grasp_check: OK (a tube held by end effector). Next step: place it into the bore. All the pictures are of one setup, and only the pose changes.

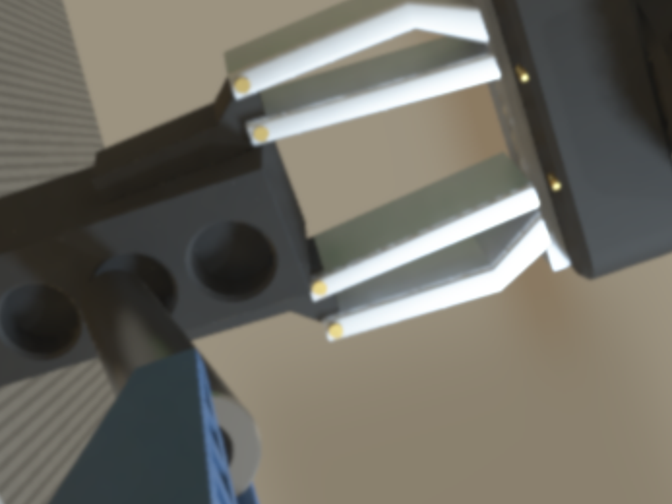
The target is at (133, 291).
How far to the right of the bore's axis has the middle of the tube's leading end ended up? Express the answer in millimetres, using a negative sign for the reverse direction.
-3.8
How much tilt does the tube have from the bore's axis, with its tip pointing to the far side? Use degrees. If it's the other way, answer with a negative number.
21
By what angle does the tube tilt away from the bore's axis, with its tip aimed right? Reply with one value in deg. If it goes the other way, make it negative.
-9
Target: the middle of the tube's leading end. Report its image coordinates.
(116, 304)
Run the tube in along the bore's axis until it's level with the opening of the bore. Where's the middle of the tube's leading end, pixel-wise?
(117, 297)

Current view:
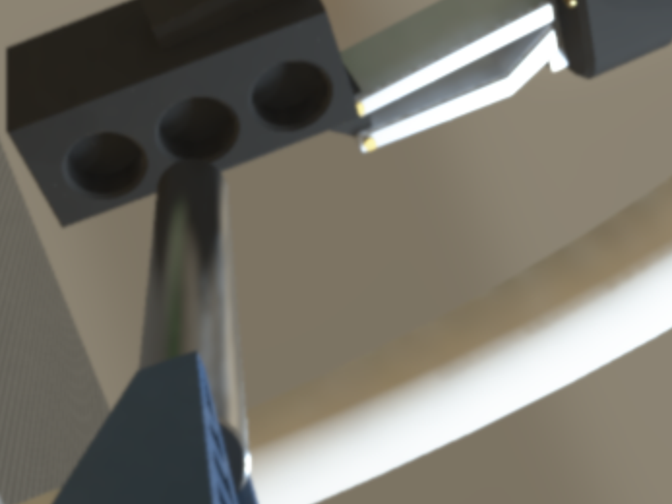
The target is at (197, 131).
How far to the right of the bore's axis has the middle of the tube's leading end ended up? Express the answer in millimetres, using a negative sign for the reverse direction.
-5.6
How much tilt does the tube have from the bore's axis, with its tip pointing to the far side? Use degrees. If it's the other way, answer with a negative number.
19
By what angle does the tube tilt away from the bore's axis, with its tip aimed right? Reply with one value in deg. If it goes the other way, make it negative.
4
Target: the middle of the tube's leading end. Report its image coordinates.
(192, 192)
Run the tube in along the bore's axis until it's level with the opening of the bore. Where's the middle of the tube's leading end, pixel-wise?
(179, 136)

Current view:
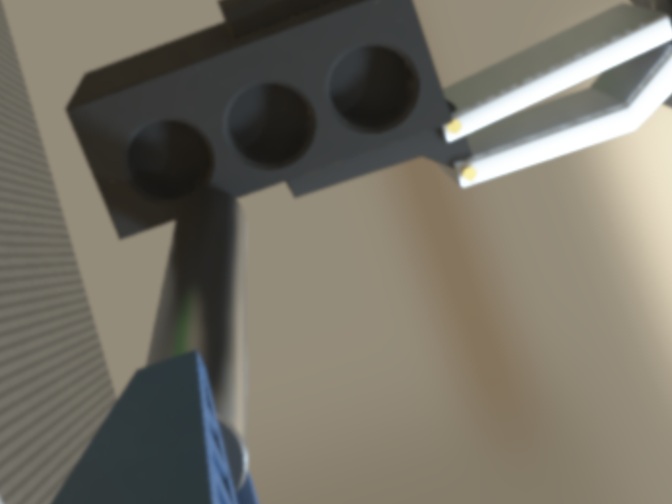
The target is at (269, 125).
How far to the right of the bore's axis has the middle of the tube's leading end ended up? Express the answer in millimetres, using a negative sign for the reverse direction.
-18.5
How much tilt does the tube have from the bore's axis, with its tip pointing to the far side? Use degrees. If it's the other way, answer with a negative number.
2
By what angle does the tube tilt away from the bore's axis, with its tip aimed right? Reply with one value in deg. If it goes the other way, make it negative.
1
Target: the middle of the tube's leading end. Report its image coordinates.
(210, 222)
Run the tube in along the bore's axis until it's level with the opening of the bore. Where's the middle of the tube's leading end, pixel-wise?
(210, 221)

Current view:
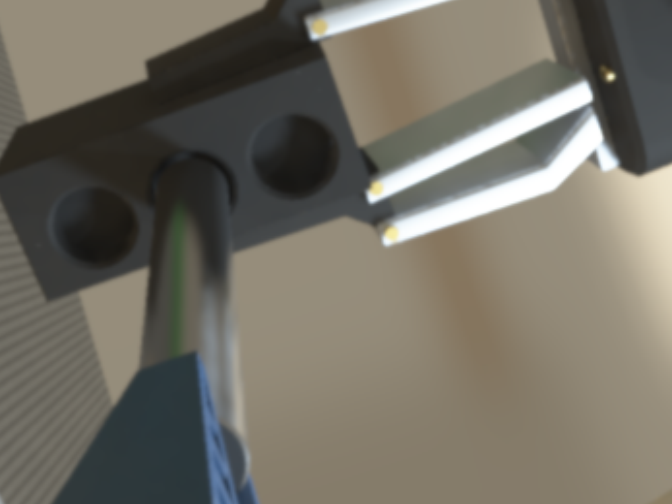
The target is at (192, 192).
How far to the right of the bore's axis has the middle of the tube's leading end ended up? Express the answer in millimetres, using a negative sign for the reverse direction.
0.0
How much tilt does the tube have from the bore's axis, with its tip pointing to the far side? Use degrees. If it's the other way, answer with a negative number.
0
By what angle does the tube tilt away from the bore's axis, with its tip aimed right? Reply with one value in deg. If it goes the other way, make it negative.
0
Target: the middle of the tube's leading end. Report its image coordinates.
(192, 192)
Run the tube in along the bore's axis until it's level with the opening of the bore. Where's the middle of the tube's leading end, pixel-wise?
(192, 192)

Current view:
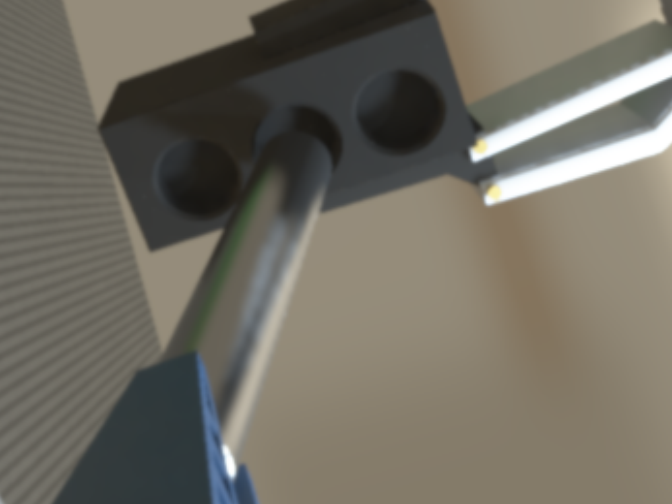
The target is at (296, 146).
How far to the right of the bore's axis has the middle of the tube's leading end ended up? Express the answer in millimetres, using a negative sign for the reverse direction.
-0.8
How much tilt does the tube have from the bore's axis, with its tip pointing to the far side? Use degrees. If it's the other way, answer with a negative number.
-2
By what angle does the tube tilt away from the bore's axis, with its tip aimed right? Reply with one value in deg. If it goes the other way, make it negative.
11
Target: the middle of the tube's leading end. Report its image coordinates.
(295, 164)
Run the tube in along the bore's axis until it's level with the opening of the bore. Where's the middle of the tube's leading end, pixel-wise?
(294, 153)

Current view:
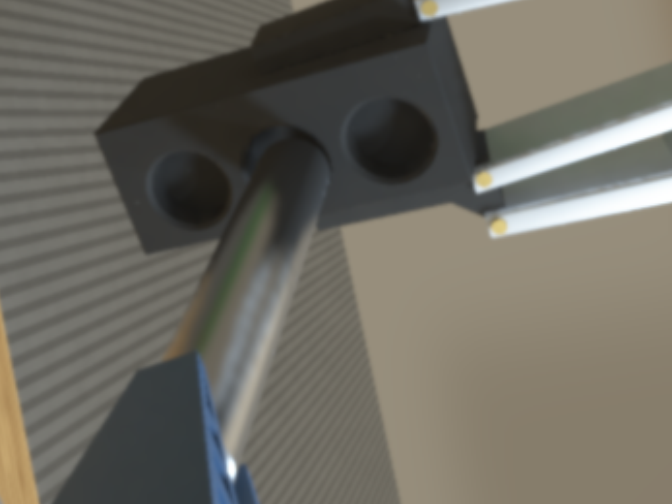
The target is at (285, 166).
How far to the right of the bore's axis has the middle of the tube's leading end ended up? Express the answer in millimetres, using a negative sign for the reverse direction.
2.8
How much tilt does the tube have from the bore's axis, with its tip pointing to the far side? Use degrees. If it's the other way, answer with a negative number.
3
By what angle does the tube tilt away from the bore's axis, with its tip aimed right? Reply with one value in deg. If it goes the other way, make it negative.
-1
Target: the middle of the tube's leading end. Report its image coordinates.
(293, 172)
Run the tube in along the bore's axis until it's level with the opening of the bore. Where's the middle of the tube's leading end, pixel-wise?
(295, 168)

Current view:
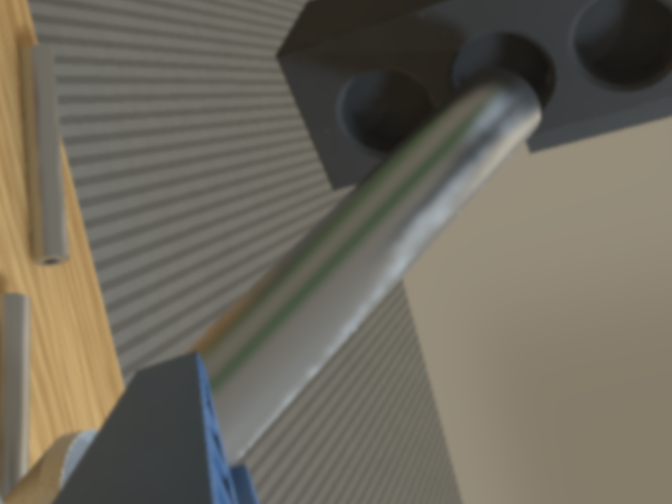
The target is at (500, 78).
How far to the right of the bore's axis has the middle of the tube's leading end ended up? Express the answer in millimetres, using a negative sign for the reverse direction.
0.3
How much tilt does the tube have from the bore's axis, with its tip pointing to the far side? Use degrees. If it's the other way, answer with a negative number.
-11
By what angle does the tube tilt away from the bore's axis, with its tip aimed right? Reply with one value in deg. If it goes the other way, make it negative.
25
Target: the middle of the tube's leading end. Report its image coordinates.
(500, 103)
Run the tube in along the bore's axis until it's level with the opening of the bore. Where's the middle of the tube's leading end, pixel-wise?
(501, 92)

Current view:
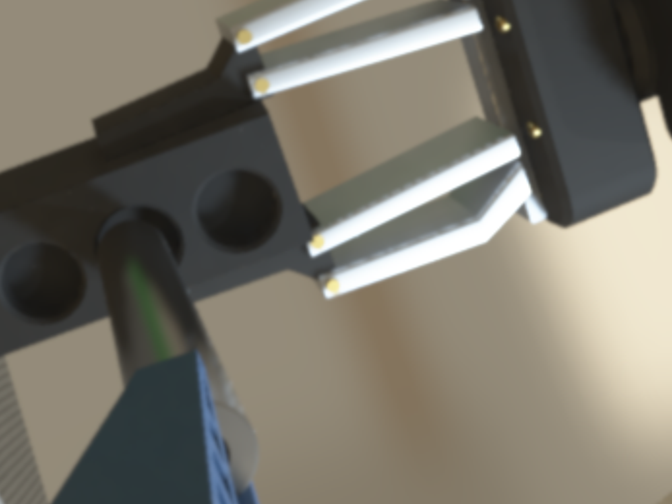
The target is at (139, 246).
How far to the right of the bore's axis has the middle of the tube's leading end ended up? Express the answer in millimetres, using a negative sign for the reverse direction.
-2.0
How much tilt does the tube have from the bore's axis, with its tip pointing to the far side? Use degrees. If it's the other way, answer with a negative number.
5
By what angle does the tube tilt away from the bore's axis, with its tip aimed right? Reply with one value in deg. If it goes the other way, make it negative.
-5
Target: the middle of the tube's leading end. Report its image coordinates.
(132, 254)
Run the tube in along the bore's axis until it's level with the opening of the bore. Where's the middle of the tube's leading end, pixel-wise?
(132, 249)
